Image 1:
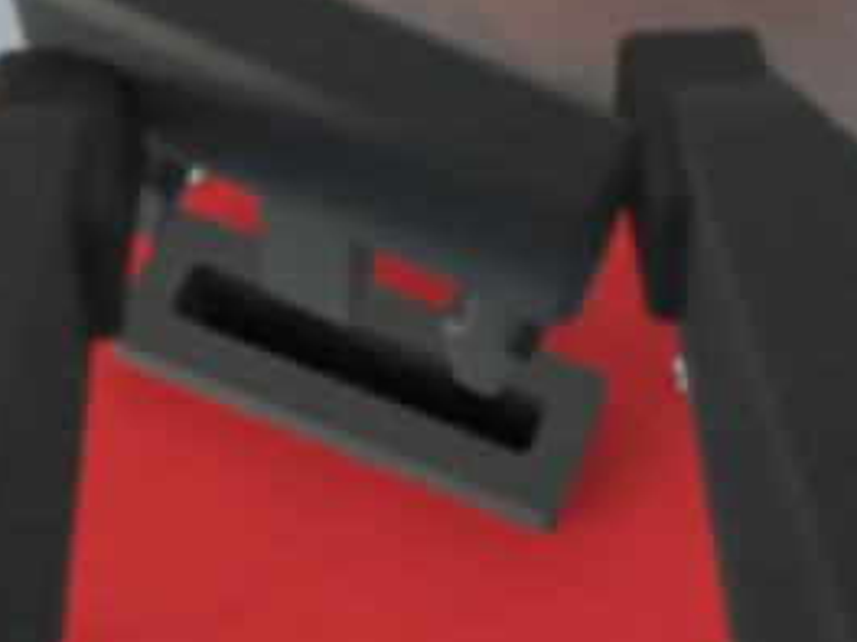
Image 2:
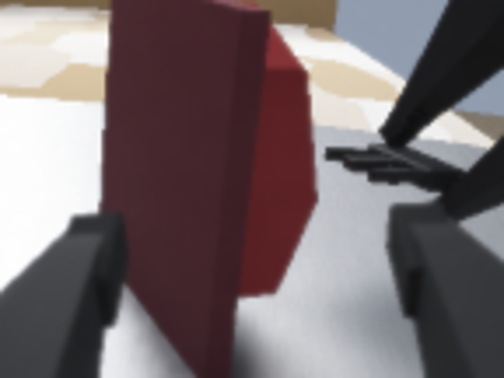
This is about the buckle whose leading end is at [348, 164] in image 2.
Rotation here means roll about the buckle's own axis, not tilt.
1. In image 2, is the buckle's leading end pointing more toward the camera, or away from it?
Toward
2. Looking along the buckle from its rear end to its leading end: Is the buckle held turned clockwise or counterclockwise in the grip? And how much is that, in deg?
Clockwise, 27°
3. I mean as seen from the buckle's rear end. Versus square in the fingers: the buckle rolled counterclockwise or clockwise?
Clockwise
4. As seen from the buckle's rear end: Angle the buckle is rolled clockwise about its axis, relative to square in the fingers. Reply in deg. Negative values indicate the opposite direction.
27
